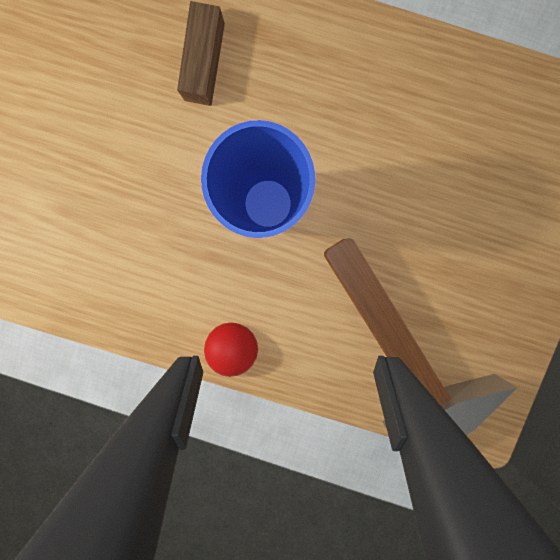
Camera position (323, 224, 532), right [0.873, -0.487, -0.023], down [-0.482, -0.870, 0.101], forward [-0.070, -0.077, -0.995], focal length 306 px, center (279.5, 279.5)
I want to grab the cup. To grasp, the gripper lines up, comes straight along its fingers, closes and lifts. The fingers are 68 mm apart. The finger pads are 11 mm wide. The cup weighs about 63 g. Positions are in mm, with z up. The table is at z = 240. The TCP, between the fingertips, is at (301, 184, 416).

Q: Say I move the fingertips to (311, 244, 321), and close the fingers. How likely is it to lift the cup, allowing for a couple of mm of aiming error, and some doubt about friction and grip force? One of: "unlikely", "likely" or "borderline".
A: unlikely
